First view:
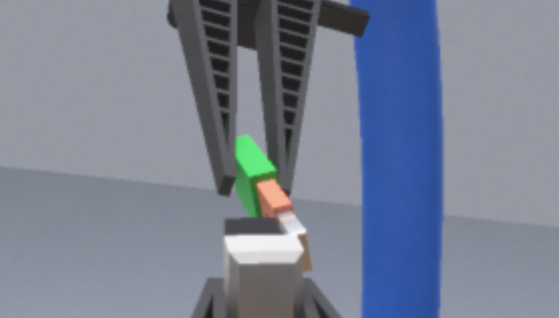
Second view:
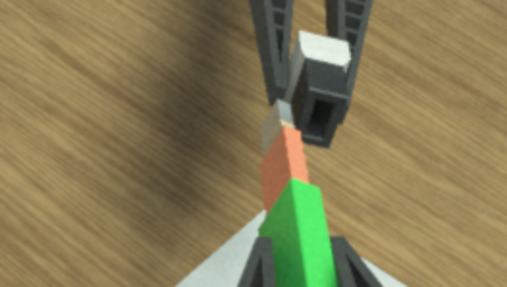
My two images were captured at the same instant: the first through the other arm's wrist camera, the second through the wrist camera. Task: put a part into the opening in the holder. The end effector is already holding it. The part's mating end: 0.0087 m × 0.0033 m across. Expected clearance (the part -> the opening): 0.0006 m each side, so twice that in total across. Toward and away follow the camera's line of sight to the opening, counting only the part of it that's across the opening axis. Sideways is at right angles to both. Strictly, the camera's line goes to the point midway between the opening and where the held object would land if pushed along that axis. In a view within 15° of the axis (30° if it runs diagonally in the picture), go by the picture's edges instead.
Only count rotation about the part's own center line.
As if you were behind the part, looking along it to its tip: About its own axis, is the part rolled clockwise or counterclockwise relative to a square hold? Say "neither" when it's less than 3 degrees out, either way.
clockwise
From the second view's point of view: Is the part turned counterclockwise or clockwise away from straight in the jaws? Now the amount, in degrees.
27 degrees clockwise
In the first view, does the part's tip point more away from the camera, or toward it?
toward
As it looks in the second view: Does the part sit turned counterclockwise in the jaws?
no
